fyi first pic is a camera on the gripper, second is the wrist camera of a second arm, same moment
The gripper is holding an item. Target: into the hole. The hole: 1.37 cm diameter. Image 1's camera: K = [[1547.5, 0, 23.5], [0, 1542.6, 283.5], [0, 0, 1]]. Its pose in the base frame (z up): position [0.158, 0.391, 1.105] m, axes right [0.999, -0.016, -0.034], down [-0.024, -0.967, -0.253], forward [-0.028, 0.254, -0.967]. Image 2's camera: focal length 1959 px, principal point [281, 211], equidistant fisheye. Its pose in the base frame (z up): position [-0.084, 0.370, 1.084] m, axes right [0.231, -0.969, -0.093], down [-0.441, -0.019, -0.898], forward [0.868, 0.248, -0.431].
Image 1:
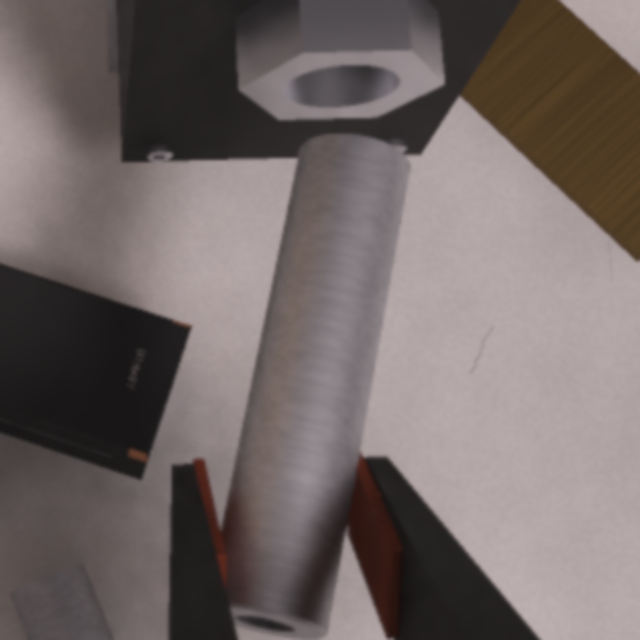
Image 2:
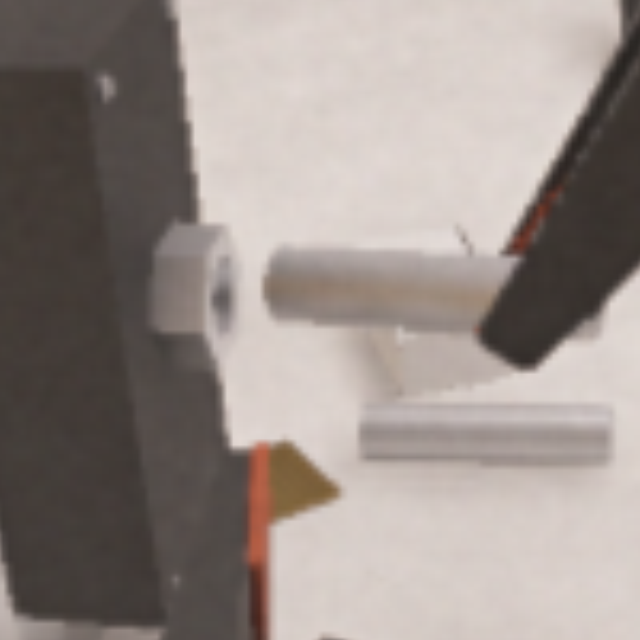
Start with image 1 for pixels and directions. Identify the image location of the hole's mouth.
[341, 86]
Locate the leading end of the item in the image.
[354, 160]
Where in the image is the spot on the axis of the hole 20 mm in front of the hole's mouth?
[353, 246]
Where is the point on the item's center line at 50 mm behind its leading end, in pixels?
[274, 577]
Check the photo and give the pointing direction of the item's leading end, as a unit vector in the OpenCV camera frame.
[0.24, -0.91, 0.34]
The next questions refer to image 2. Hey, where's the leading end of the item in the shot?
[282, 283]
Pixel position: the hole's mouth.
[224, 296]
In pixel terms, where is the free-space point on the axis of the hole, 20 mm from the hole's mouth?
[340, 300]
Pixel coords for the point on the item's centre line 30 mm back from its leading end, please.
[446, 293]
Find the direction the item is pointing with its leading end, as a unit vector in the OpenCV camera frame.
[-0.86, -0.03, 0.51]
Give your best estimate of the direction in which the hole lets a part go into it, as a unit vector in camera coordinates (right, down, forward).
[-0.97, -0.02, 0.25]
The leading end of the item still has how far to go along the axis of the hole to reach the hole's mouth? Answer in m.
0.010 m
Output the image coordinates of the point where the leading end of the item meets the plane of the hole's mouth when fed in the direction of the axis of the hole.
[222, 281]
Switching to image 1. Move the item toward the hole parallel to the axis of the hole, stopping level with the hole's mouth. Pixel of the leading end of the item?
[348, 78]
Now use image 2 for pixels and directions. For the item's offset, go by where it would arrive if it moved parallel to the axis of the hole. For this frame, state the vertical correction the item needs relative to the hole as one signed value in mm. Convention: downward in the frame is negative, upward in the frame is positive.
-2 mm
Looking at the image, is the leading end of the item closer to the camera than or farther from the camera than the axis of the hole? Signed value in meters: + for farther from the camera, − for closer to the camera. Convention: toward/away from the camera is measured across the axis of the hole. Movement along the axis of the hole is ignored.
-0.001
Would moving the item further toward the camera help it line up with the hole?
No
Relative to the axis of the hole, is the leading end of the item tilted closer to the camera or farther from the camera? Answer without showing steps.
Farther
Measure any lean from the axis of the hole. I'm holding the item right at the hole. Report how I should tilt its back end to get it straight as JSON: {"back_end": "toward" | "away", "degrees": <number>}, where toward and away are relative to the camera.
{"back_end": "away", "degrees": 16}
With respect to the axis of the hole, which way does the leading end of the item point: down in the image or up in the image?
Up
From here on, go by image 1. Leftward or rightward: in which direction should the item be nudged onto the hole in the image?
Leftward
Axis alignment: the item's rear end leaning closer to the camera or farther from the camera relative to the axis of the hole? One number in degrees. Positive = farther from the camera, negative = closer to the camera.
-9
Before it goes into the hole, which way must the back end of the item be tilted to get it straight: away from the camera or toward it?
The back end must be tilted 9° away from the camera.
